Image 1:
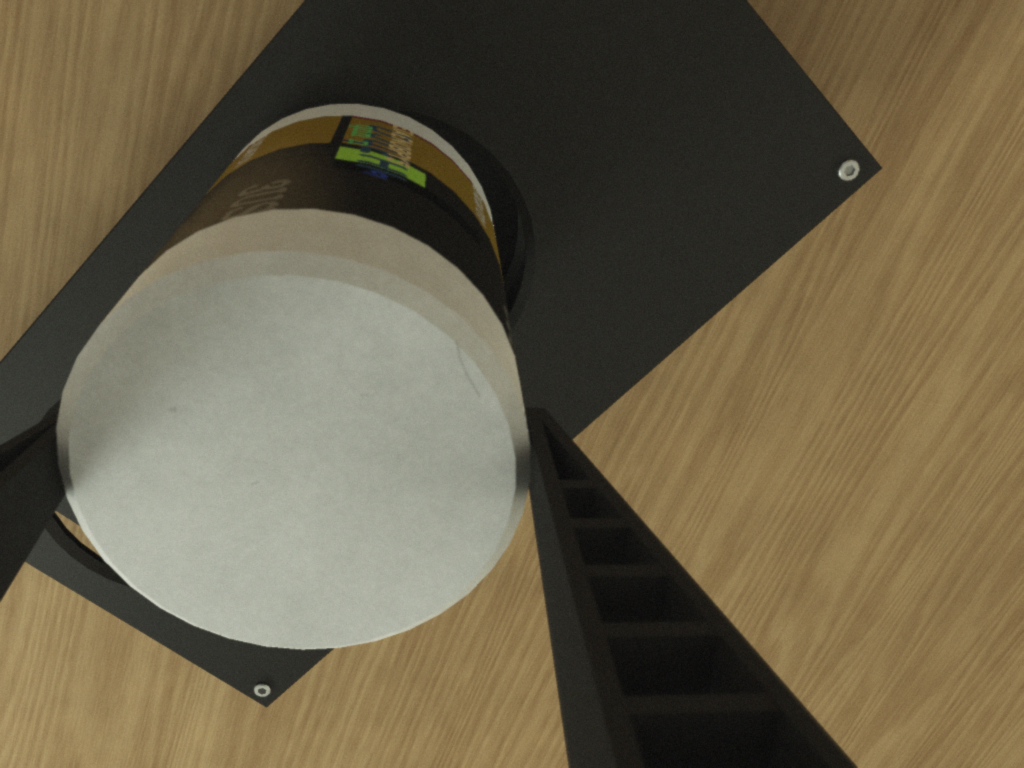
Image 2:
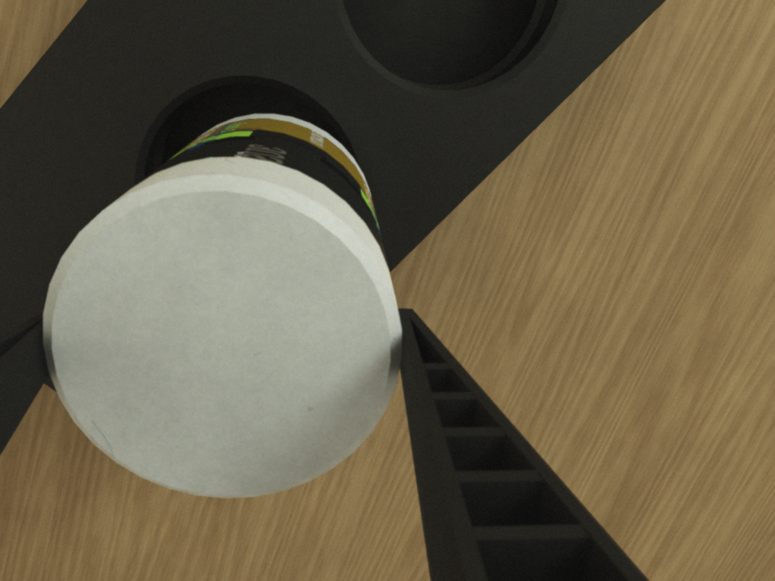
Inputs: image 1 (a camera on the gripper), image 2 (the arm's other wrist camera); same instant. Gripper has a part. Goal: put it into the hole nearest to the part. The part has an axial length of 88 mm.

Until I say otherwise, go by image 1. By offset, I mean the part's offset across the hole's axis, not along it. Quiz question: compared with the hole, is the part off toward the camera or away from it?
Toward it
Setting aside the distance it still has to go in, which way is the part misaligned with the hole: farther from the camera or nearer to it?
Nearer
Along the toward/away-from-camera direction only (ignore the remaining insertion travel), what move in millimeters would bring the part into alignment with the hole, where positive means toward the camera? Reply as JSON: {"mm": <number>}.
{"mm": -4.2}
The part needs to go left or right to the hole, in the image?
Right
